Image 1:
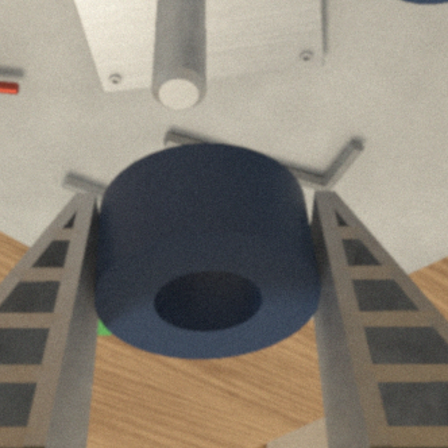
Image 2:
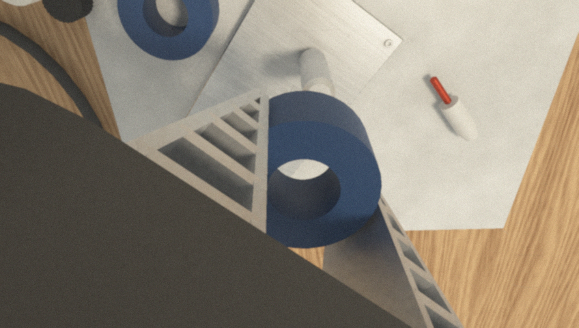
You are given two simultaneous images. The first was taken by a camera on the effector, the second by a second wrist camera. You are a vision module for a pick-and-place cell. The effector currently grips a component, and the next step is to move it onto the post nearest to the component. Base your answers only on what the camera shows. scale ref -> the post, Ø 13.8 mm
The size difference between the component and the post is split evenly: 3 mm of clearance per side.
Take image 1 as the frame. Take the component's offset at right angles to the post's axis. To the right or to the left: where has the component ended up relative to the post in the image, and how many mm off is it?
To the right, 5.6 mm
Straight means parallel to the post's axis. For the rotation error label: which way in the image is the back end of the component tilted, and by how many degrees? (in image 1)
Right, 2.5°
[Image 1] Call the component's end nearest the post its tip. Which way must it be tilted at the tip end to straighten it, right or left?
right
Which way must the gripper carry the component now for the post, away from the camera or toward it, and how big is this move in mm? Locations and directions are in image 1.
Away from the camera, 6.6 mm.
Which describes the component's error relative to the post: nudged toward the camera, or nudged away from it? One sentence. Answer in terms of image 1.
It's nudged toward the camera.
